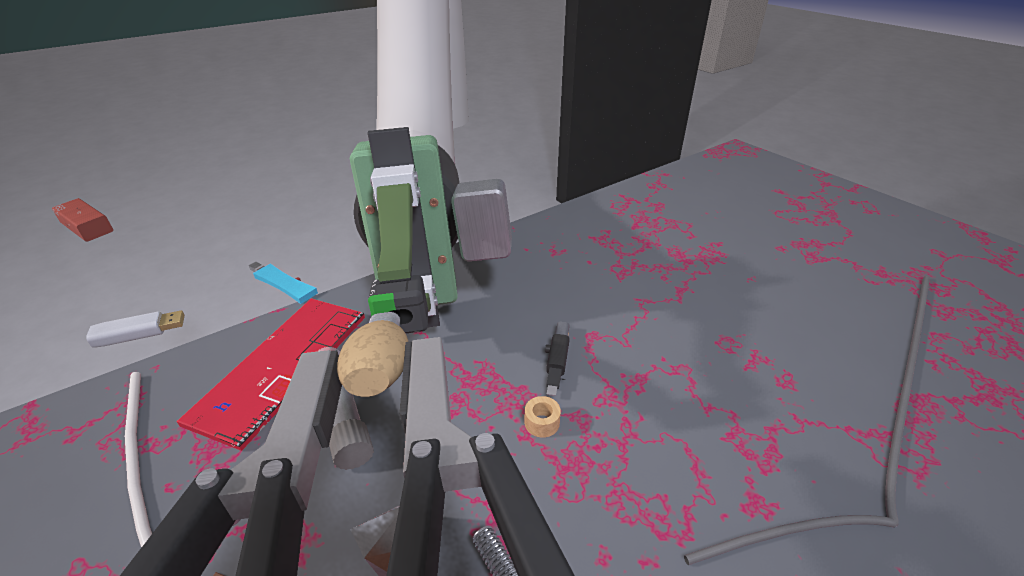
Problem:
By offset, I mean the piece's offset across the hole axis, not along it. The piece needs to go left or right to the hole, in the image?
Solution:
Right
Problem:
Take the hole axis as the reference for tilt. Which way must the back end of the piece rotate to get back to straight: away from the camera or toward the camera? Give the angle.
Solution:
Away from the camera, 6°
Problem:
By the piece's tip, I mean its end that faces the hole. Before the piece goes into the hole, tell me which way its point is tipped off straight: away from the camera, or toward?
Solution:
Away
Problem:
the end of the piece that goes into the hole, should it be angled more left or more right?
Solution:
left
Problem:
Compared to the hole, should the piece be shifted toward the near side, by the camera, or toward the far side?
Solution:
Toward the far side, 11 mm.
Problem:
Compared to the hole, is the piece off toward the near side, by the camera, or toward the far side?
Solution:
Toward the near side, 11 mm.
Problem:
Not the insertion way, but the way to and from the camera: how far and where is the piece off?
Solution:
11 mm too close to the camera
